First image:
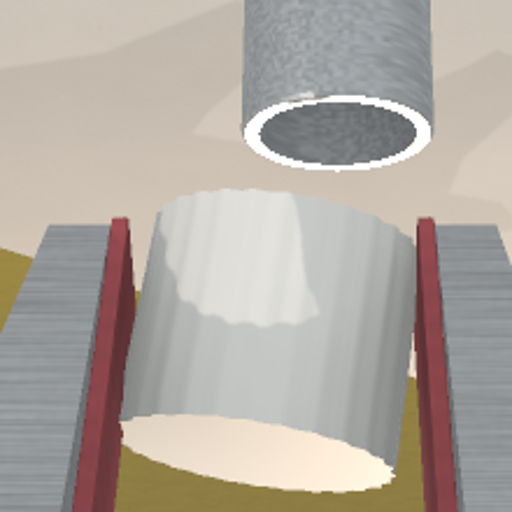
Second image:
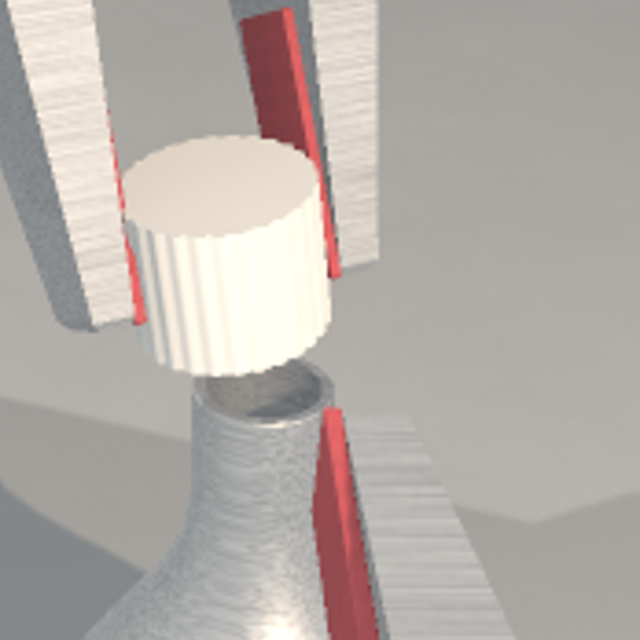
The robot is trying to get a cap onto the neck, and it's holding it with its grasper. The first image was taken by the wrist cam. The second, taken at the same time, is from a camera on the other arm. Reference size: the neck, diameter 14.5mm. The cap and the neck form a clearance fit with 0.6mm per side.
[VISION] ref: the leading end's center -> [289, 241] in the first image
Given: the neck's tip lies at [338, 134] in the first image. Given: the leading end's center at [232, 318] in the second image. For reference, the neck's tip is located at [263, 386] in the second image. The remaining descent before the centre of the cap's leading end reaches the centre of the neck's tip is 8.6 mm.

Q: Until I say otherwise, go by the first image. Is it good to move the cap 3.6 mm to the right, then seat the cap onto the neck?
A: No. Tilt the cap's rear end 9° to the right, pivoting on its leading end. Then make that move, and push it straight on.
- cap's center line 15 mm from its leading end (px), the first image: [254, 448]
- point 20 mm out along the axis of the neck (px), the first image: [339, 399]
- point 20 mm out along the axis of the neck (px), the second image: [270, 211]
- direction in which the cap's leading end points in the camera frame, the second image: [0.14, 0.87, 0.48]
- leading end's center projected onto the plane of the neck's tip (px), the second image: [230, 392]
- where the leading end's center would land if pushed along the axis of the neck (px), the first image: [290, 132]
